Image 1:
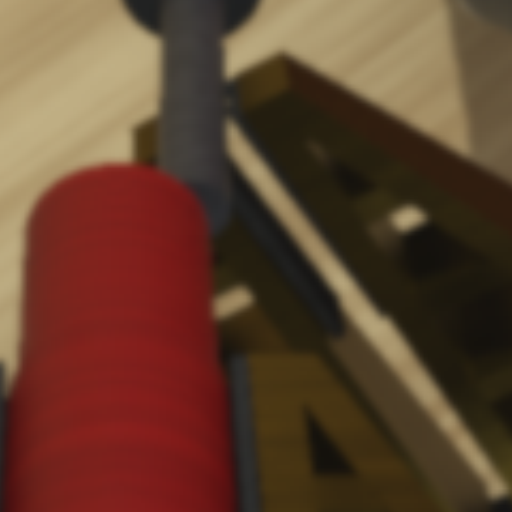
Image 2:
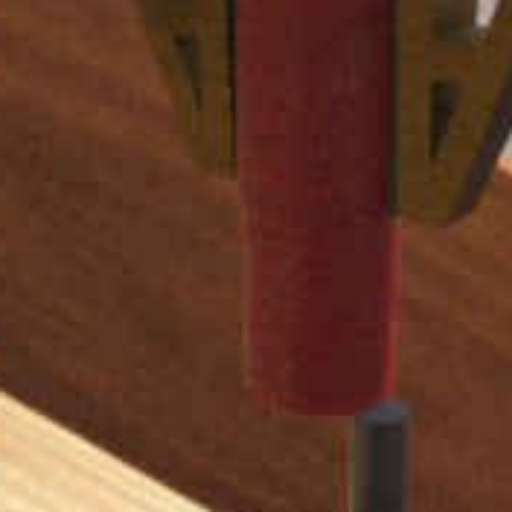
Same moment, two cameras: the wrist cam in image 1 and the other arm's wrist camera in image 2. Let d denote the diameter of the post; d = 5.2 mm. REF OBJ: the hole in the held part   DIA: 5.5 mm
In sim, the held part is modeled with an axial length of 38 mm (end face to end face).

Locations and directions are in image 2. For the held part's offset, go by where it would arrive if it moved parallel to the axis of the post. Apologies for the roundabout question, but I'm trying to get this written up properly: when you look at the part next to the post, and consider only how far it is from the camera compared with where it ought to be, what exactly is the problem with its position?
It's too far from the camera
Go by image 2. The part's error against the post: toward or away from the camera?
Away
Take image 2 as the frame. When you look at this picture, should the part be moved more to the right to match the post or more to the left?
right
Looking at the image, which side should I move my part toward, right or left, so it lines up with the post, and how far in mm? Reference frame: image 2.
Right, 5.1 mm
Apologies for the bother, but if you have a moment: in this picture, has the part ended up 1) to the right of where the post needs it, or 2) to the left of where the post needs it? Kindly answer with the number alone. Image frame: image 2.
2
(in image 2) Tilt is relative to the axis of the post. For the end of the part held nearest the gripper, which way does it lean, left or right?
right
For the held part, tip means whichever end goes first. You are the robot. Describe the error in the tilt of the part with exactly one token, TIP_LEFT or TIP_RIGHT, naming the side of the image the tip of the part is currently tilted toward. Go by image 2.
TIP_LEFT
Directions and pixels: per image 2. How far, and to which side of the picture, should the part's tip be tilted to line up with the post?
1.6° to the right
